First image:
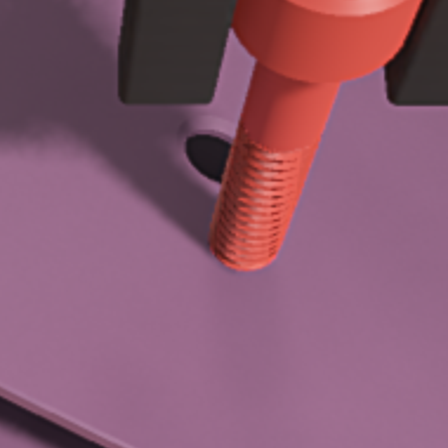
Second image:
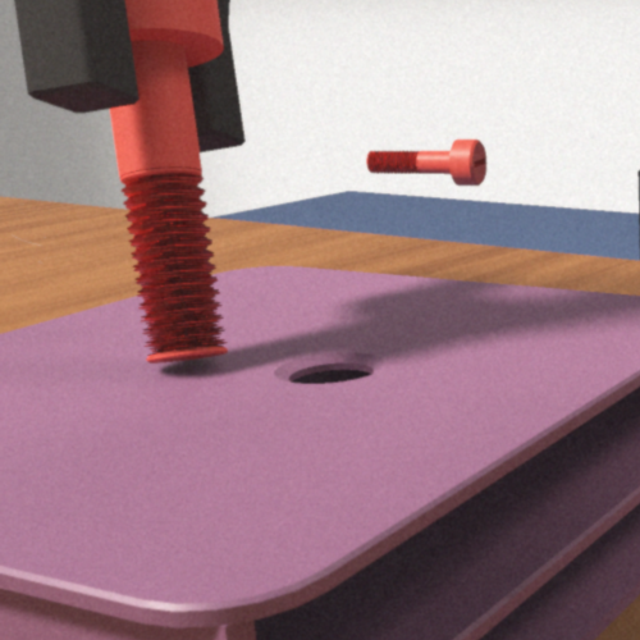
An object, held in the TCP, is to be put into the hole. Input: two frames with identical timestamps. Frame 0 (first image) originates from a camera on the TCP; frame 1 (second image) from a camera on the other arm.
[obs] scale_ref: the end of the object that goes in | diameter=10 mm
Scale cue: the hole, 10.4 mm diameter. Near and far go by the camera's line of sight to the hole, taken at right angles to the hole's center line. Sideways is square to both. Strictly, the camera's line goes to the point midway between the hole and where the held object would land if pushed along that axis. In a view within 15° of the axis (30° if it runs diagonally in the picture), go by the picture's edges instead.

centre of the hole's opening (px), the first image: (221, 151)
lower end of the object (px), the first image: (243, 241)
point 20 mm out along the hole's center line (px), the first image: (290, 28)
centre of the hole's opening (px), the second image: (331, 367)
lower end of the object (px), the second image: (188, 358)
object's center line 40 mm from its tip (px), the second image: (142, 41)
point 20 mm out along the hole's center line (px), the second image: (314, 208)
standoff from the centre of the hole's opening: 2 mm
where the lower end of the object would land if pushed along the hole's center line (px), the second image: (189, 369)
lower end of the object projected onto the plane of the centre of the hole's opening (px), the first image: (238, 249)

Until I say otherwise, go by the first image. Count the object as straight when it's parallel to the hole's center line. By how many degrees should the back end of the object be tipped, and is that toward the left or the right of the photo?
10°, toward the right.

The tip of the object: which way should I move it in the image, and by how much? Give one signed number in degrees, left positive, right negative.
10°

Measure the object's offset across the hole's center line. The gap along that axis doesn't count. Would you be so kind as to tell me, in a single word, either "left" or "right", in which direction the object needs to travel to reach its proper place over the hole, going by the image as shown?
left

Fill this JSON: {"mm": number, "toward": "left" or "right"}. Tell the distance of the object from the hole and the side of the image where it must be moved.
{"mm": 9, "toward": "left"}

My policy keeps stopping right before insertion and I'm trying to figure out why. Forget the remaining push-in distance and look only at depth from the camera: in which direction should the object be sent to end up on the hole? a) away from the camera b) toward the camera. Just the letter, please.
a

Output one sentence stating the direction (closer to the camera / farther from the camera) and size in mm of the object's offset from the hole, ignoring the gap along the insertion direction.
The object is 15 mm closer to the camera.

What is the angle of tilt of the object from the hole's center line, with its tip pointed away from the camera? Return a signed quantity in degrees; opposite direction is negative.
15

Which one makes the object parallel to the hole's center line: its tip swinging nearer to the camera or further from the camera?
nearer

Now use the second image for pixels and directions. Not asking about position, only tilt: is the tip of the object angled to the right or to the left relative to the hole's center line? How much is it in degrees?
right, 1°
